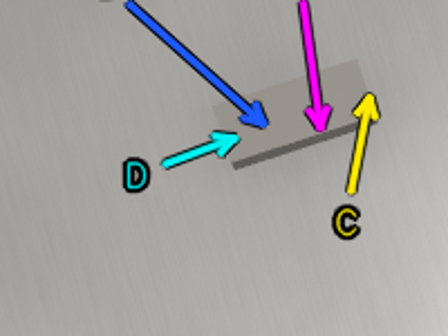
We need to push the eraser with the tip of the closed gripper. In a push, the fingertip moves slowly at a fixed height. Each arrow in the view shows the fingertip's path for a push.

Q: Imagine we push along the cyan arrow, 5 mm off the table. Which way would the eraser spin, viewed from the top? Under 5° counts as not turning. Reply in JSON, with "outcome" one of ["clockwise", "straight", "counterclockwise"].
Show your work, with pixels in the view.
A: The push goes from (165, 163) to (234, 138).
In the view, it goes mostly right.
The center of mass is at (295, 114).
The push's line passes through the center of mass.
Pushing right, through the center of mass, slides it with almost no turn.
Answer: {"outcome": "straight"}
